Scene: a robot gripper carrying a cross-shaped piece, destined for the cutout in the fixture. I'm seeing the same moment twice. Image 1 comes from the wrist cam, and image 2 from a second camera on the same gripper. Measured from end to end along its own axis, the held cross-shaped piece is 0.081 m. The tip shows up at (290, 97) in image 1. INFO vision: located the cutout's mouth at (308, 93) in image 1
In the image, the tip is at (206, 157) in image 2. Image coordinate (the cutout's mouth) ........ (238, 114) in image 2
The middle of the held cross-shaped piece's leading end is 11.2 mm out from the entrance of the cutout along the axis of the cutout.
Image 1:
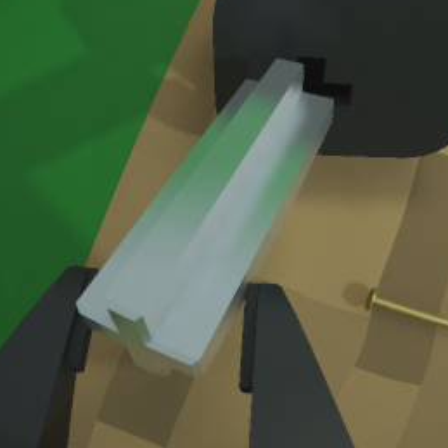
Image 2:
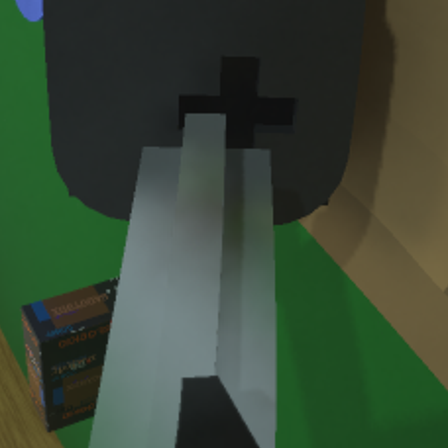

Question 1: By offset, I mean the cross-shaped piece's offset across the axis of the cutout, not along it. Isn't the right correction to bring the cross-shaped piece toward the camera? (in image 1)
No
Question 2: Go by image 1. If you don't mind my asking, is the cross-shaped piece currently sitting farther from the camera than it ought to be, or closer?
closer
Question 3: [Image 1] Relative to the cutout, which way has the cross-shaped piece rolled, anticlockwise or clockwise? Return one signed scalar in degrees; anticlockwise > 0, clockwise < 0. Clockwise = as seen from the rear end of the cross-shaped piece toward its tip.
2.0
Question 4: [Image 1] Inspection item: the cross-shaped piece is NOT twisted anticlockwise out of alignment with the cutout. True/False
False
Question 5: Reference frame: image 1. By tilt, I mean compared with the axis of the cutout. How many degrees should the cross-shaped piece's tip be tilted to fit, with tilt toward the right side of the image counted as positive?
-18.9°
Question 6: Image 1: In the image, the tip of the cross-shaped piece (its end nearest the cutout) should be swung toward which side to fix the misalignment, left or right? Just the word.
left
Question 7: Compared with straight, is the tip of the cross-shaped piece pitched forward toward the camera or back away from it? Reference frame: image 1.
The tip is pitched back away from the camera.
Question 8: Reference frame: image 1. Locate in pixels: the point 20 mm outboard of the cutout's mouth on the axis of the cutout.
(309, 137)
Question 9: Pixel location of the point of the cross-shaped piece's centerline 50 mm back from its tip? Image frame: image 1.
(209, 227)
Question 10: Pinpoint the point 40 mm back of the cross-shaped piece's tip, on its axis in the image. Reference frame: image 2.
(194, 326)
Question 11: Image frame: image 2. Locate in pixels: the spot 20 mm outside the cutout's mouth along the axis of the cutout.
(242, 151)
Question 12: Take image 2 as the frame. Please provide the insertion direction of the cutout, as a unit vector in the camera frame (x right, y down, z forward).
[0.12, -0.38, 0.92]
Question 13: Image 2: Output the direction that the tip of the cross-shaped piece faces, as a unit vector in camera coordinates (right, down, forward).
[0.13, -0.66, 0.74]
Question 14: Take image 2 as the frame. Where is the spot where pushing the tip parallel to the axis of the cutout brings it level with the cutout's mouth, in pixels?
(206, 137)
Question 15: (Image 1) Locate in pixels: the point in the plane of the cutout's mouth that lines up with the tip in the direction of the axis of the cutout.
(291, 74)
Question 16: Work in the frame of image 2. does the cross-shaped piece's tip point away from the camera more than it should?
no
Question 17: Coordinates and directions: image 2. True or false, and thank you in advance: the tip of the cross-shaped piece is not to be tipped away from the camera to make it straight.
False
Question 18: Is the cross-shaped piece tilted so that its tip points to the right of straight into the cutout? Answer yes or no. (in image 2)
yes
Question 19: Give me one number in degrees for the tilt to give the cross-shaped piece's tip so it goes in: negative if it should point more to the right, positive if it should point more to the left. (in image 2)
+3.1°
